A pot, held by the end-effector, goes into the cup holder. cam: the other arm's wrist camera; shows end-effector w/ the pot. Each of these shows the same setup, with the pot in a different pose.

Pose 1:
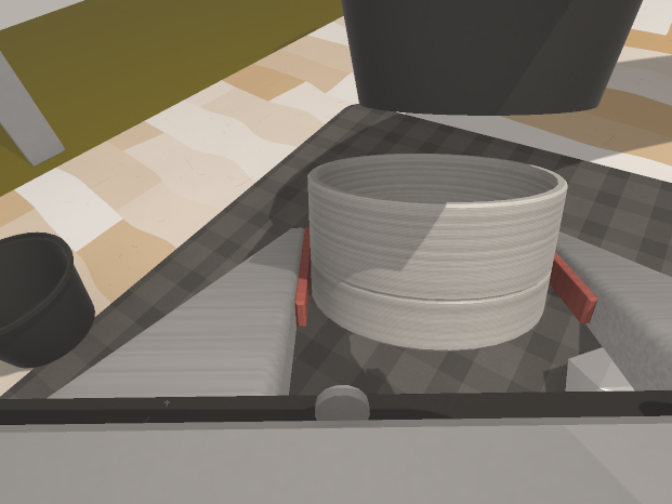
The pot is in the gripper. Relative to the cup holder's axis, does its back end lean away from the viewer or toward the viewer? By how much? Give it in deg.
2° toward
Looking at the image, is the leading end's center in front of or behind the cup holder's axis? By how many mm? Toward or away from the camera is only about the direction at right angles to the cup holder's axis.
3 mm behind

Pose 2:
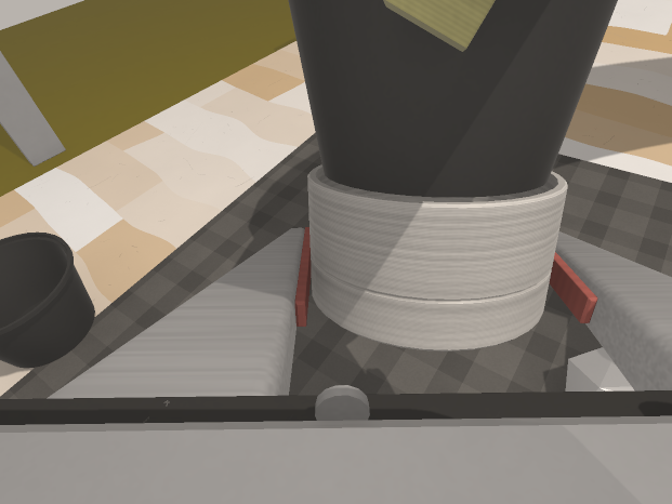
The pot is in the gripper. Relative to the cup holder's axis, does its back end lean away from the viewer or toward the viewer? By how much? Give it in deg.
0°
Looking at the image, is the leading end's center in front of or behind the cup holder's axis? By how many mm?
0 mm
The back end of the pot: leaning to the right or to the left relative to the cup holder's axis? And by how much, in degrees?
0°

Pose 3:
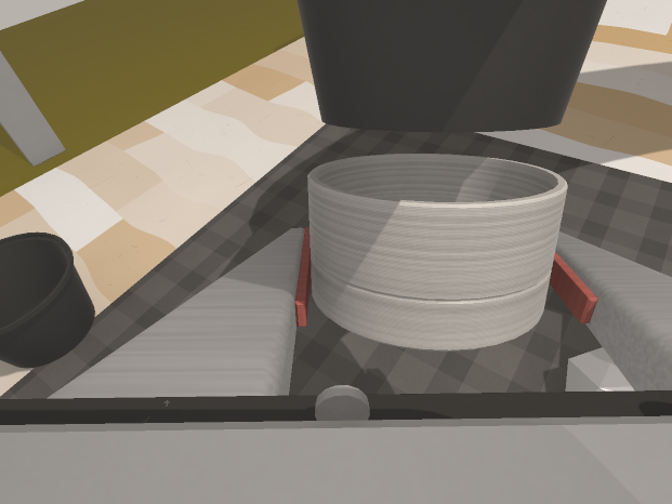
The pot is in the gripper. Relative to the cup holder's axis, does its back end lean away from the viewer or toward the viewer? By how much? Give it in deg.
0°
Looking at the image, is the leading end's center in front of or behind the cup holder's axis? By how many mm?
1 mm in front
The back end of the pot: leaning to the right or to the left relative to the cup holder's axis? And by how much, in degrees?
0°

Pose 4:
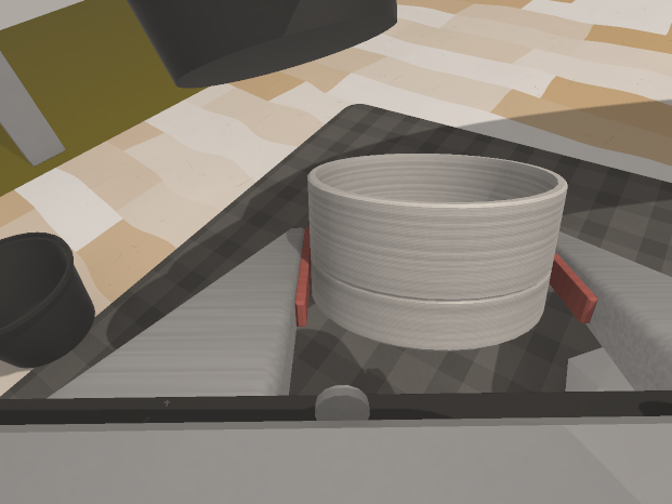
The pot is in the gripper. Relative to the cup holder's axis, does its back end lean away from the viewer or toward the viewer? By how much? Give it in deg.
2° away
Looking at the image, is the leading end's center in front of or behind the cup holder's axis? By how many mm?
3 mm behind
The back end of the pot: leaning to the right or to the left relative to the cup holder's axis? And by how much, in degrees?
15° left

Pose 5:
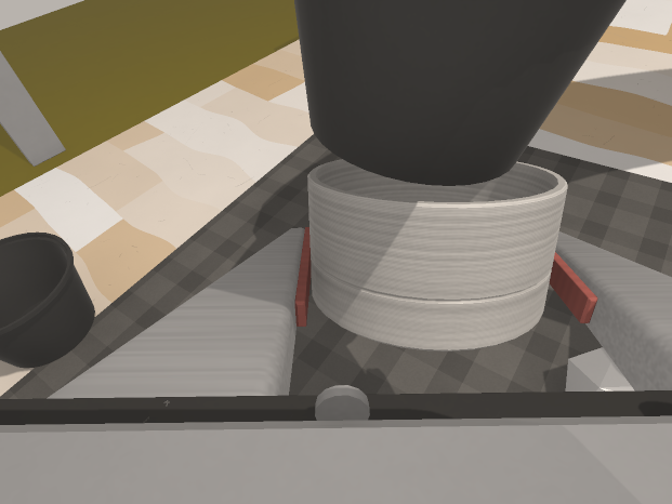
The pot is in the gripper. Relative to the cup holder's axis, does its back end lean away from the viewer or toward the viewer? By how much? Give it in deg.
18° toward
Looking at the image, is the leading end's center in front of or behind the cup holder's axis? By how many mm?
5 mm behind
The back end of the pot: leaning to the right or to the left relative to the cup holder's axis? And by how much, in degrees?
10° right

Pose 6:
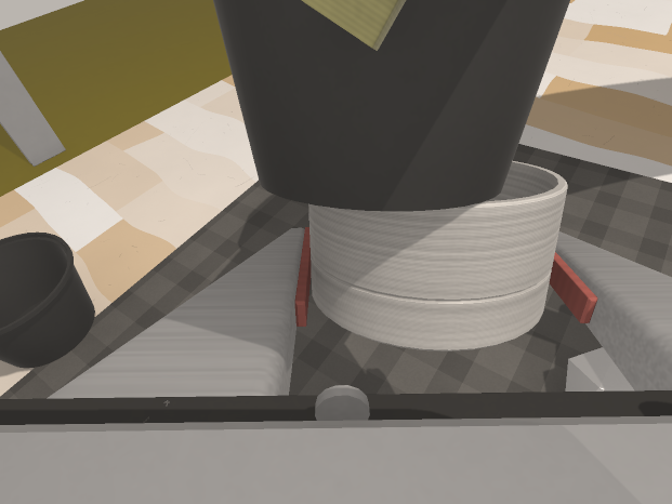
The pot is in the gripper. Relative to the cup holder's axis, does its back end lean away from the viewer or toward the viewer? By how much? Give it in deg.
0°
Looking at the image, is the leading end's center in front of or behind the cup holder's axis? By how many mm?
9 mm in front
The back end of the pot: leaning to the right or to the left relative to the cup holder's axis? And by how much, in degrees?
1° right

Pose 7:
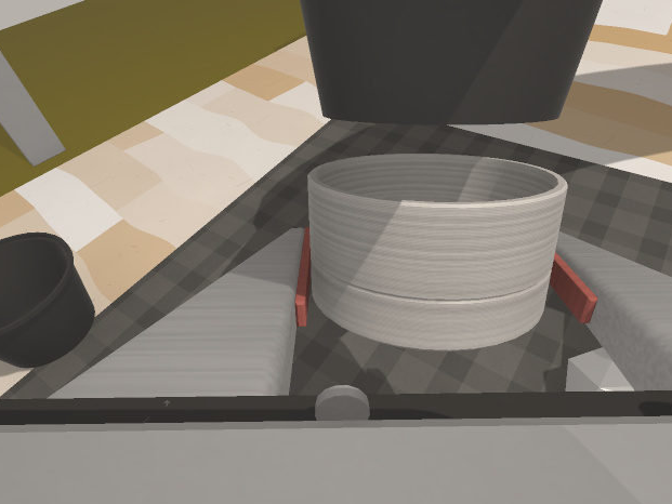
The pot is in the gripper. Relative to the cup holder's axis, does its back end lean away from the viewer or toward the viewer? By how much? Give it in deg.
0°
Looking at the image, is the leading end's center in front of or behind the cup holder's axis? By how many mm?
0 mm
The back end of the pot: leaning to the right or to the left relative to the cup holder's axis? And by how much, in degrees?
0°

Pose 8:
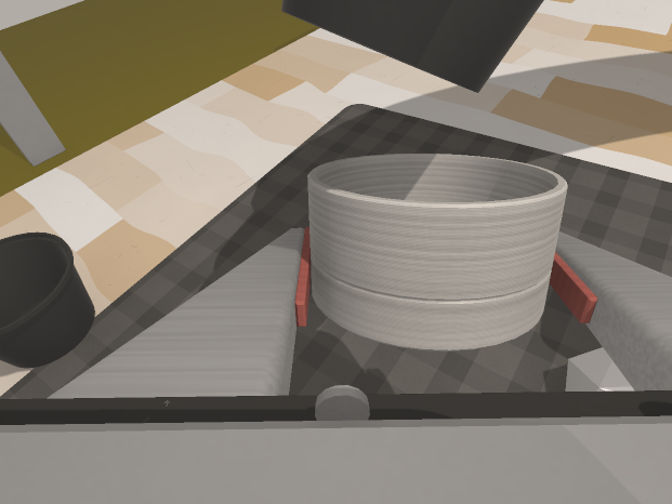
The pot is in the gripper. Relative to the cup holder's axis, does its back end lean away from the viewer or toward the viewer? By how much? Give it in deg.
1° toward
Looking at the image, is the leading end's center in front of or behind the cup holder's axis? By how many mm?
10 mm behind
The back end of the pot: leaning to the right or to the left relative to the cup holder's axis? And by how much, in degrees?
21° right
